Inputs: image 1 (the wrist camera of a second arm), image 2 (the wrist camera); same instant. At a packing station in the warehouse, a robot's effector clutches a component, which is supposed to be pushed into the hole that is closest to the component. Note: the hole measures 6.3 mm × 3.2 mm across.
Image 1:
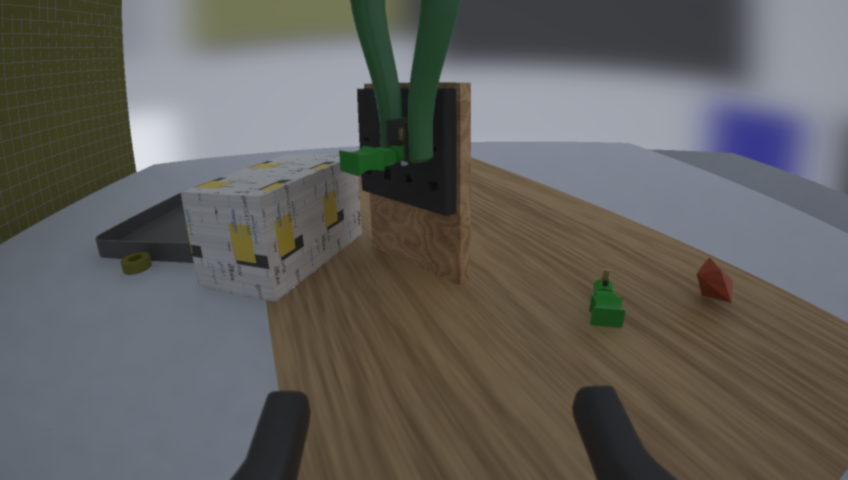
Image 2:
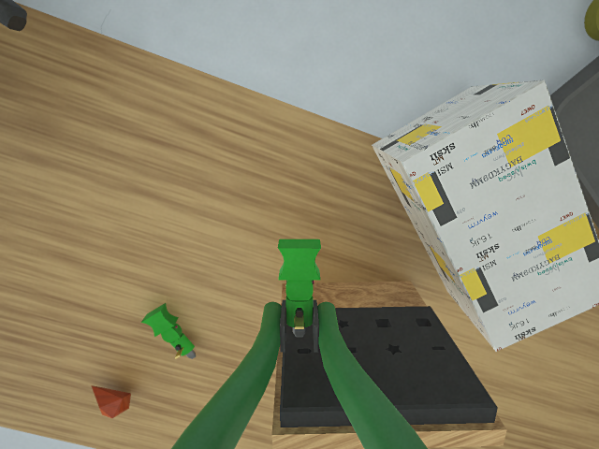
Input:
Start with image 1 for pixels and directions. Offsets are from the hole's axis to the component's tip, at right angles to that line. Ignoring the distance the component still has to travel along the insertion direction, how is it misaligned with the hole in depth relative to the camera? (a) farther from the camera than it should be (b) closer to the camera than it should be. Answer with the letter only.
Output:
b
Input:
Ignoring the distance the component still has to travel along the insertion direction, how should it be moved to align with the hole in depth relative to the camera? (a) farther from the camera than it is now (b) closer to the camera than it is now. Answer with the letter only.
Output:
a
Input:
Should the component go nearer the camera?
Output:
No
